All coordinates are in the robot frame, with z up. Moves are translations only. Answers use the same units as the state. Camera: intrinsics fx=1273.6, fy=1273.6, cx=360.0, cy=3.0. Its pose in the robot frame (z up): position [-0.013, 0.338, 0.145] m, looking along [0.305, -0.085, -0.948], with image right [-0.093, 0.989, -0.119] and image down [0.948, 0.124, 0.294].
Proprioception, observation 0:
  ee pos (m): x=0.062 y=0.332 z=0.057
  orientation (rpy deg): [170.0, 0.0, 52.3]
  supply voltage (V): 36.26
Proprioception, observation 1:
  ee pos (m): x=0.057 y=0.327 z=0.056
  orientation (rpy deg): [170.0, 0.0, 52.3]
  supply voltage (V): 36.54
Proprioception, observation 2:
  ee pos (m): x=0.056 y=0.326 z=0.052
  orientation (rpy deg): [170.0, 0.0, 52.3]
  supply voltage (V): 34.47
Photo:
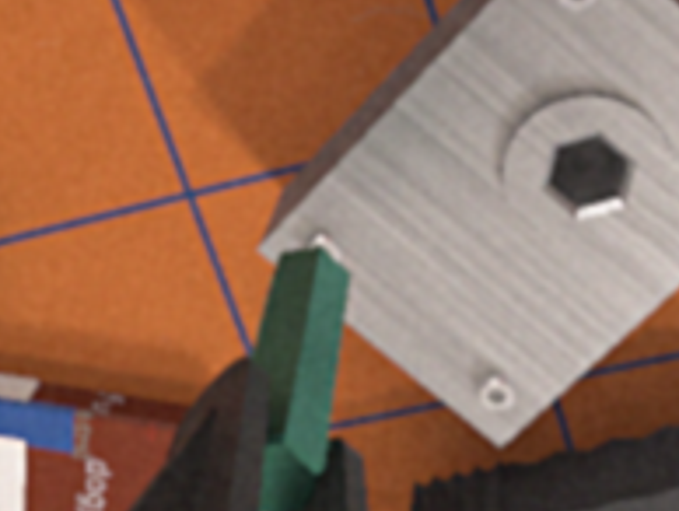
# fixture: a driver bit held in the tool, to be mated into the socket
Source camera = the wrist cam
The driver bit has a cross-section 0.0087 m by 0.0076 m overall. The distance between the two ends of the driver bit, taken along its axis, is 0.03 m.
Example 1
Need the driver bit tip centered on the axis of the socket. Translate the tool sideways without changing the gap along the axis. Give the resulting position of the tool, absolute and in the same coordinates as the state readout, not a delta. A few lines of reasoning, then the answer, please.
Now at x=0.056 y=0.326 z=0.052
Move by x=-0.009 y=0.028 z=0.000
x: 0.056 - 0.009 = 0.047
y: 0.326 + 0.028 = 0.354
z: 0.052 + 0.000 = 0.052
Answer: x=0.047 y=0.354 z=0.052
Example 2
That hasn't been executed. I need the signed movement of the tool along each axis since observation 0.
x=-0.006 y=-0.006 z=-0.005
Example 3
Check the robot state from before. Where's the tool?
x=0.056 y=0.326 z=0.052
